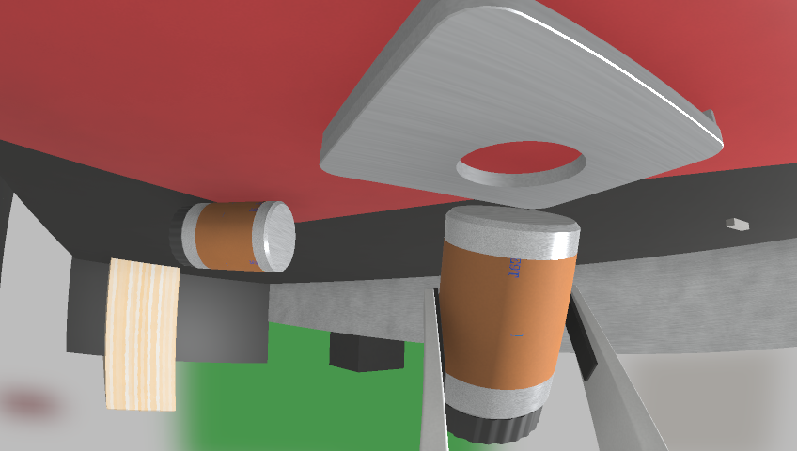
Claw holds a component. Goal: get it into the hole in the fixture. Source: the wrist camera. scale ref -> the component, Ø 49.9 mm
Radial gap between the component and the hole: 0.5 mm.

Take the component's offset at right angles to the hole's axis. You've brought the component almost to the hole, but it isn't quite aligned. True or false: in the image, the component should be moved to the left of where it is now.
False
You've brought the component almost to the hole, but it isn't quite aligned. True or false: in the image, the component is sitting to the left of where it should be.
True
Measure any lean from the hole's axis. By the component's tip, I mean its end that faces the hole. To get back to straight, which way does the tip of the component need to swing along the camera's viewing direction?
Away from the camera
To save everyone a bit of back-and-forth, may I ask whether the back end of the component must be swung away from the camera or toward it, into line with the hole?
Toward
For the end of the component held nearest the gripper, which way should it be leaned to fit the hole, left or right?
right
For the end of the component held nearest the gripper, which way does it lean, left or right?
left
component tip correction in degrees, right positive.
-8
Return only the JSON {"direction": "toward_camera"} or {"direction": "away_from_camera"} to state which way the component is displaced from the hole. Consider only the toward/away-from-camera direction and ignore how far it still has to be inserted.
{"direction": "toward_camera"}
